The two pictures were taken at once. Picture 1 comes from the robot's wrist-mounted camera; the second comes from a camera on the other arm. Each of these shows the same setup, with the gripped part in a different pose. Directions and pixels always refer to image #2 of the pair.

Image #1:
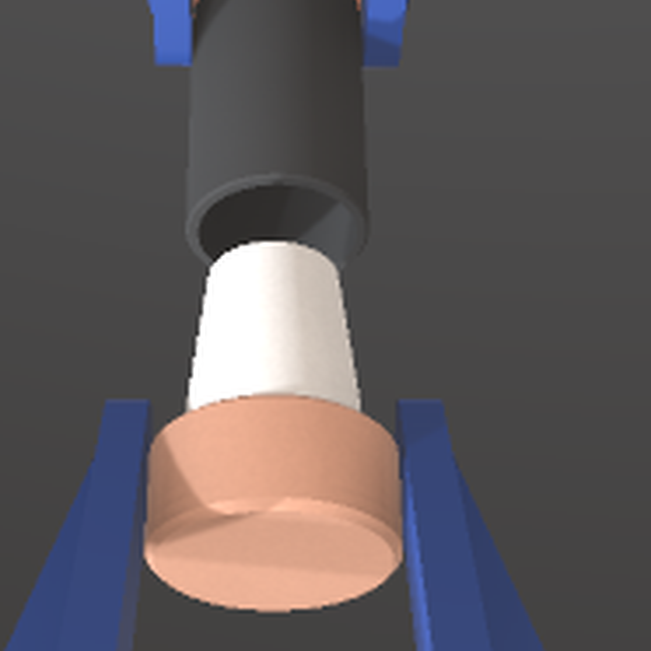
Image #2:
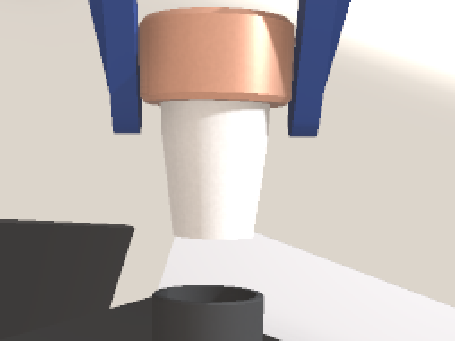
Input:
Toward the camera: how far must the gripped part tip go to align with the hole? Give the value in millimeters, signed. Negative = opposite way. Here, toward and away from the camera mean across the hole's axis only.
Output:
-7.7

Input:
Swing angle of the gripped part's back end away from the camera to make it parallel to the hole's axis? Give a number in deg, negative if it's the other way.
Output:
0.0
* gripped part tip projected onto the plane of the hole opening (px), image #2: (211, 299)

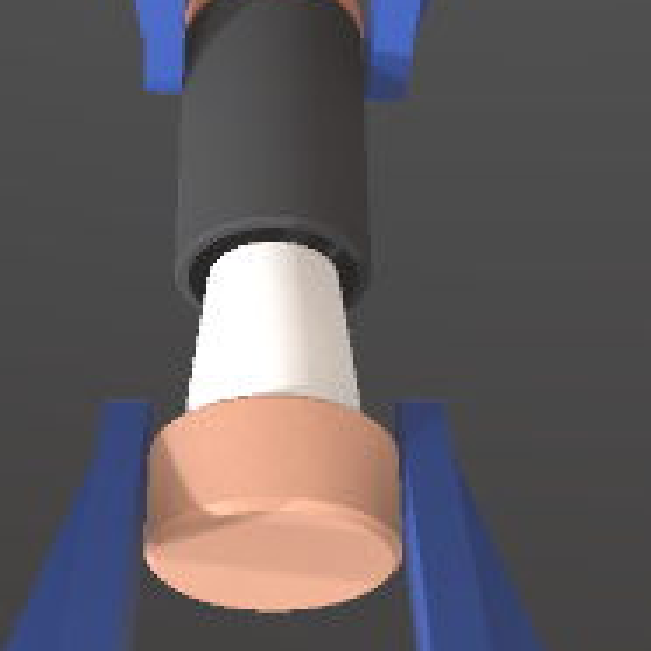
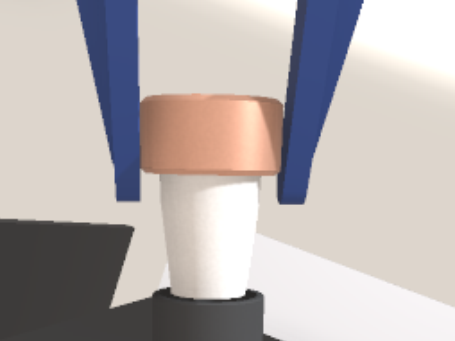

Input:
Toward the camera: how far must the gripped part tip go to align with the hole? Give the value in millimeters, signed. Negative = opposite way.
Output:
0.0

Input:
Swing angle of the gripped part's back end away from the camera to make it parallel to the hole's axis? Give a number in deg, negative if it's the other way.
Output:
0.0
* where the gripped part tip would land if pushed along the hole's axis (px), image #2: (208, 293)

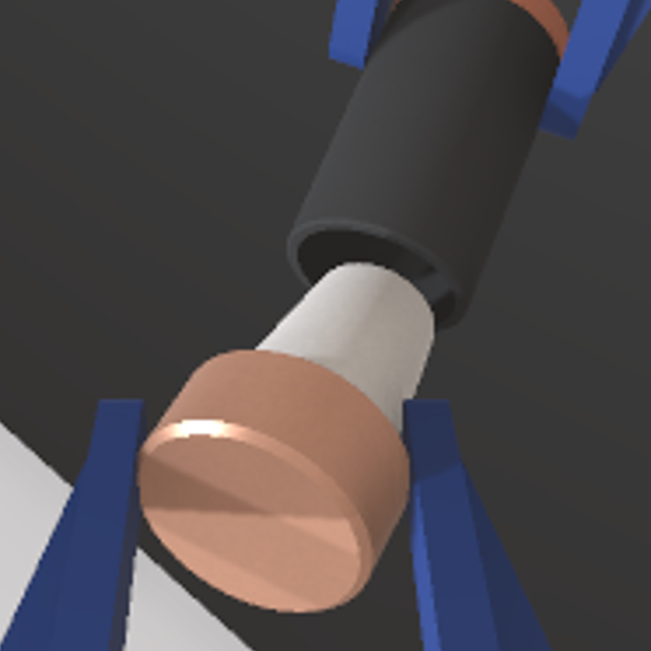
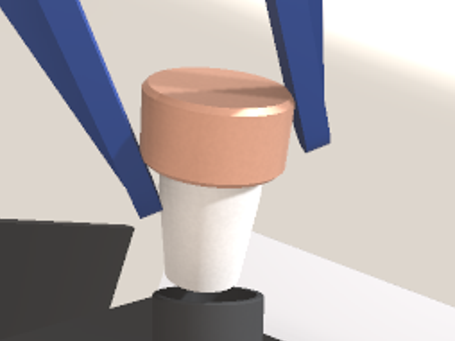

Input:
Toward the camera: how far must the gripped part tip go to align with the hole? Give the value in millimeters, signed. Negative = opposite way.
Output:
1.7

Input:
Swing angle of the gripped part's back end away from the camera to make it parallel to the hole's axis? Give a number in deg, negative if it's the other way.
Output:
18.9
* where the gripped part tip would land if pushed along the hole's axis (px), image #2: (201, 292)

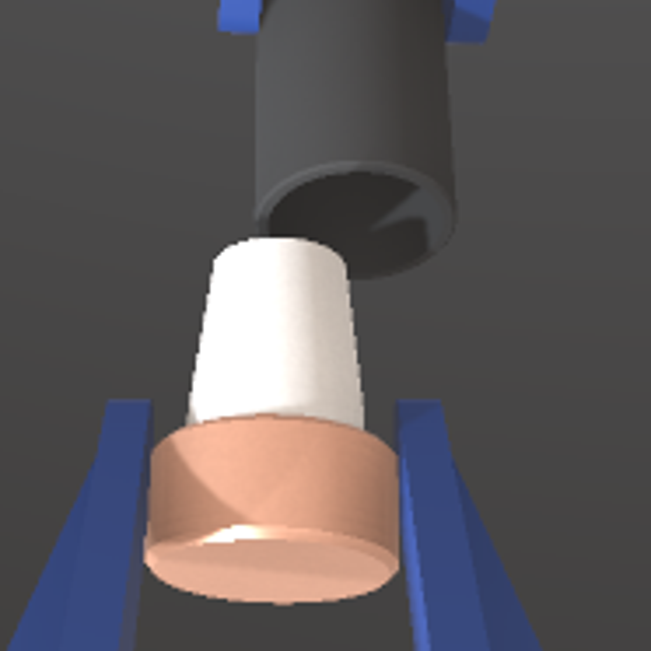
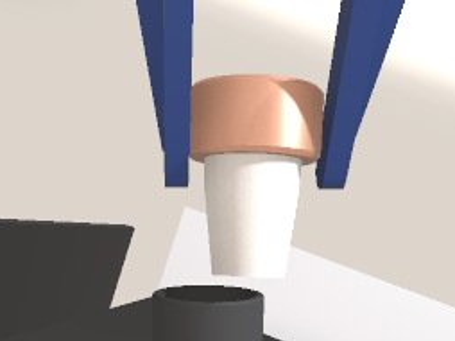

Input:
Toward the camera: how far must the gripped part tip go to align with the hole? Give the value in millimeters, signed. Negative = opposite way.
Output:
5.2

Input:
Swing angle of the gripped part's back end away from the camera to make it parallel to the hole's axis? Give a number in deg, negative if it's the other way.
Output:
-7.0
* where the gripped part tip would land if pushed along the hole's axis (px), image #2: (247, 290)

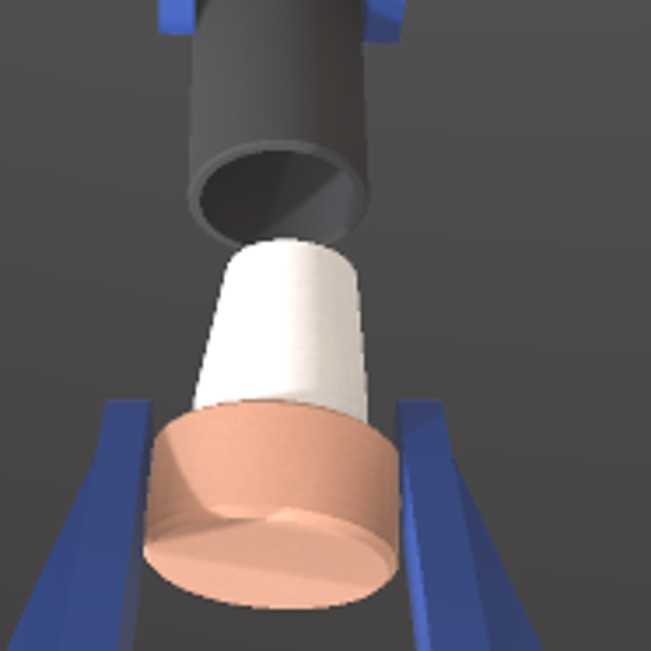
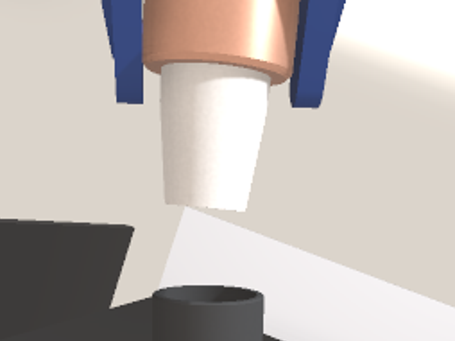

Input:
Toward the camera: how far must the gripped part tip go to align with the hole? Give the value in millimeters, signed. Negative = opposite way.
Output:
-8.2

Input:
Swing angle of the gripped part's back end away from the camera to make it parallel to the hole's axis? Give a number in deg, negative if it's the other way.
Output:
-3.4
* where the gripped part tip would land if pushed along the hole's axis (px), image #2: (203, 300)

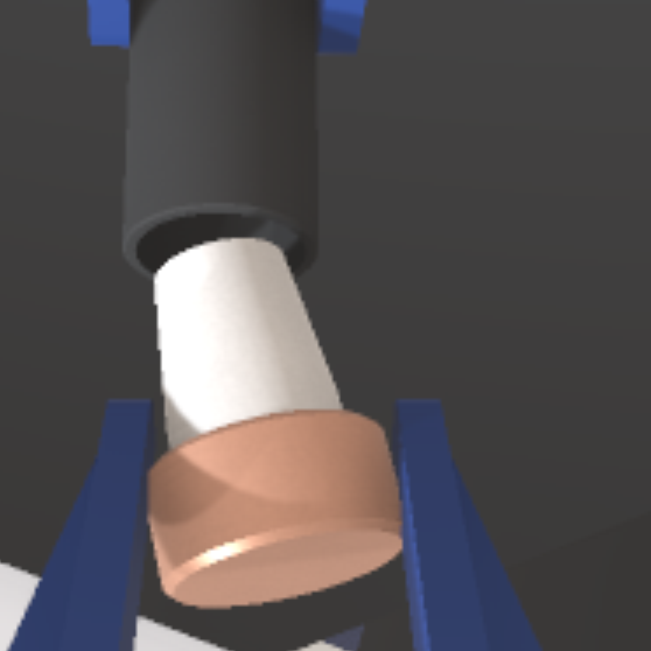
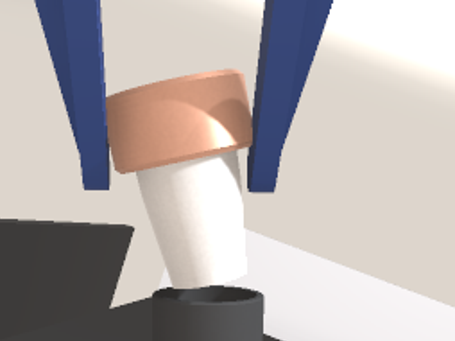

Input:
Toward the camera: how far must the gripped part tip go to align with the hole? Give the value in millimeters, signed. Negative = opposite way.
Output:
-1.8

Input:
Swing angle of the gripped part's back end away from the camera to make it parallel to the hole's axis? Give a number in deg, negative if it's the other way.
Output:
0.8
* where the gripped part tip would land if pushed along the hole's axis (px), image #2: (209, 294)
